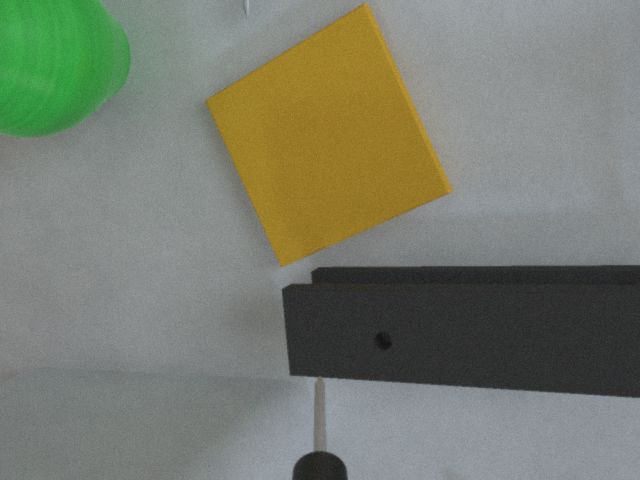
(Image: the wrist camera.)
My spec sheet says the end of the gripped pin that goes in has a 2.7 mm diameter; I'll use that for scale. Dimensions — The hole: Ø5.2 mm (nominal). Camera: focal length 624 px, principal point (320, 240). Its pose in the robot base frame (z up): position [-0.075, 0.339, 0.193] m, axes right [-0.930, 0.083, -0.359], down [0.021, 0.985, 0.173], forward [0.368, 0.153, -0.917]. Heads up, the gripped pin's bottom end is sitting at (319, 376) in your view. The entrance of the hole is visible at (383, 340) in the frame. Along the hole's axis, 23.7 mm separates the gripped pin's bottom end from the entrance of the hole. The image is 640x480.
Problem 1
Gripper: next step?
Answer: Tilt the gripped pin's back end 20.8° left and 8.0° up in the image, pivoting on its tip. Shift the gripped pin 9.4 mm right and 2.5 mm up in the image. Then slide it straight in.

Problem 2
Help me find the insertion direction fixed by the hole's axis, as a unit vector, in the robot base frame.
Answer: [0.00, 0.00, -1.00]

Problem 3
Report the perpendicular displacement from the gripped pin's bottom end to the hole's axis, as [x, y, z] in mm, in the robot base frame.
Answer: [-9.6, -1.6, 0.0]

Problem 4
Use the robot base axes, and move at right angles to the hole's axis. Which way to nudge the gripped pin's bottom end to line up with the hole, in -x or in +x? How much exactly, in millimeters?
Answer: 9.6 mm -x

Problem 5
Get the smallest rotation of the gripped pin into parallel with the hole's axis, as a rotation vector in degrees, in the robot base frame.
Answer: [10, 20, 0]

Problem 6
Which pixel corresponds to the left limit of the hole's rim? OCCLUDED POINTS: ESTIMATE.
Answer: (374, 339)

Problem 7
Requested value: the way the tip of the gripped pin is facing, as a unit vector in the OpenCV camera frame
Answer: [0.00, -0.32, 0.95]

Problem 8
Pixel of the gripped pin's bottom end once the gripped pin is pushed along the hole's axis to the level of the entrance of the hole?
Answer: (350, 345)

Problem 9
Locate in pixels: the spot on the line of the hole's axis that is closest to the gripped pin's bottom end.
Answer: (356, 372)
